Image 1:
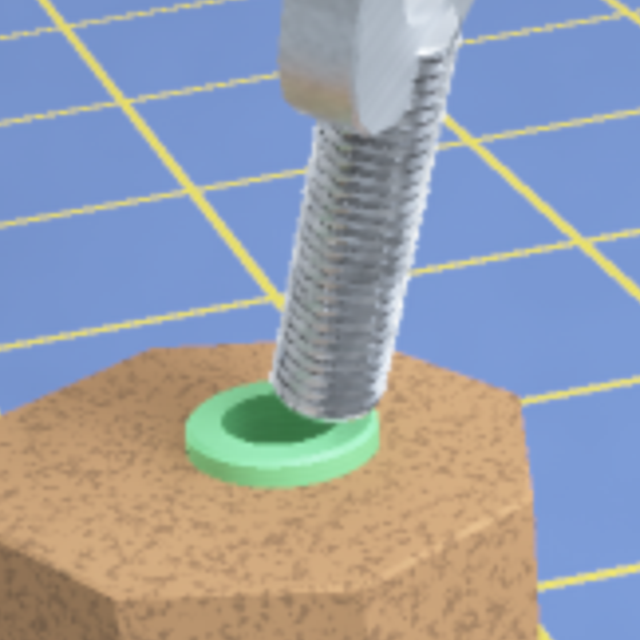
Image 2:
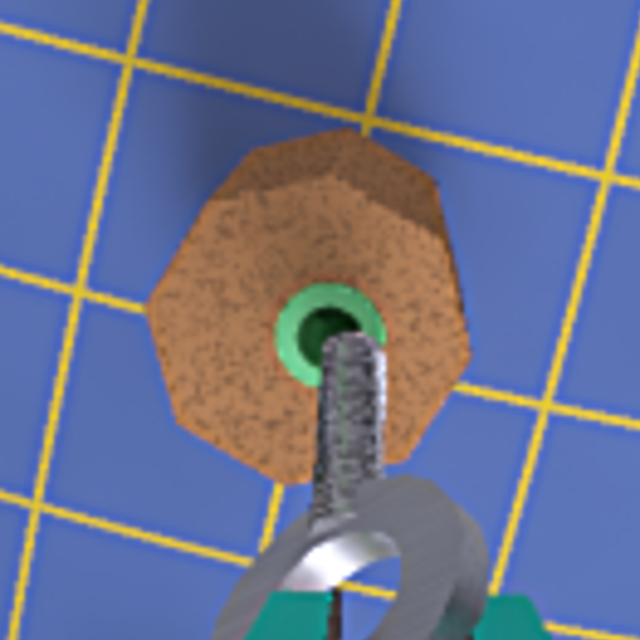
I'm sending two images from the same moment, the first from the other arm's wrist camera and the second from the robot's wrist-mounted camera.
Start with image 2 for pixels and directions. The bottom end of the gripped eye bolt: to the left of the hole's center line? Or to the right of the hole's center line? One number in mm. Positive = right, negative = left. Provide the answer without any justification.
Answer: 3.2

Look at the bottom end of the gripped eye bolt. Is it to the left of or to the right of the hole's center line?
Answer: right

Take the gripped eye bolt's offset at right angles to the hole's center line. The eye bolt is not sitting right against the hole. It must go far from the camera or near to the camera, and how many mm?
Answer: Near to the camera, by 1.1 mm.

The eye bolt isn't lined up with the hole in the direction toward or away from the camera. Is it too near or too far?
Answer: Too far

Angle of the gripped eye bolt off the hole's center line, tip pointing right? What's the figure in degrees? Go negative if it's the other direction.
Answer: -4.4

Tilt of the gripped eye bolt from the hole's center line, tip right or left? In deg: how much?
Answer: 4.4° left

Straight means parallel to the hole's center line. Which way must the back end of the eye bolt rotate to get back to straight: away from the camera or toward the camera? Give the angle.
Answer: Toward the camera, 21.3°

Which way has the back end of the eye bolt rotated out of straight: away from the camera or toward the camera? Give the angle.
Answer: Away from the camera, 21.3°
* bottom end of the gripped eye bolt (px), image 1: (326, 385)
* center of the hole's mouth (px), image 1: (280, 418)
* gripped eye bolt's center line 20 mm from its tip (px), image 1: (369, 167)
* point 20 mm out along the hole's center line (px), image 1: (259, 153)
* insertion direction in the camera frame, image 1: [0.13, 0.92, 0.37]
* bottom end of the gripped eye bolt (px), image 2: (353, 356)
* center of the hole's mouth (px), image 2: (329, 338)
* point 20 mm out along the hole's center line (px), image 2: (319, 384)
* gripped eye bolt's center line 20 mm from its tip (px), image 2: (349, 464)
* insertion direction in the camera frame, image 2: [-0.01, 0.00, 1.00]
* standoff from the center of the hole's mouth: 2.3 mm
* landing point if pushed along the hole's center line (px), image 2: (353, 351)
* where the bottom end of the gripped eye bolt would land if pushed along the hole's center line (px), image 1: (328, 414)
